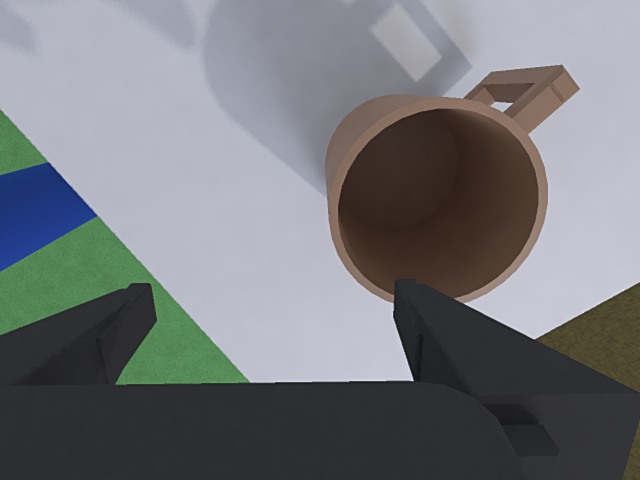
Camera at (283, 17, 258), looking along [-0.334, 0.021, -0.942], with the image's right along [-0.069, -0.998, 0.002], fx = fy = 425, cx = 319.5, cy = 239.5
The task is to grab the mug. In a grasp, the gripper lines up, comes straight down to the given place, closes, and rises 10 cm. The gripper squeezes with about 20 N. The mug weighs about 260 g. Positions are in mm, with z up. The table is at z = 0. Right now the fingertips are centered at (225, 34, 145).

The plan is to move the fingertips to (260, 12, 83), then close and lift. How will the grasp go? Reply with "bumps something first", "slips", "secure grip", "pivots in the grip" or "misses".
secure grip

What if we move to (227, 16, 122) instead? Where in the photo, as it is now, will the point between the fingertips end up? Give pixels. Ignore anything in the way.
(332, 260)

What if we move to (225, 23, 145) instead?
(312, 298)

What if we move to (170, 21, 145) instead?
(329, 441)

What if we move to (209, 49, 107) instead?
(250, 292)

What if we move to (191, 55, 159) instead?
(210, 429)

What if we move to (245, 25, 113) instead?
(302, 205)

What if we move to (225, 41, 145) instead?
(250, 301)
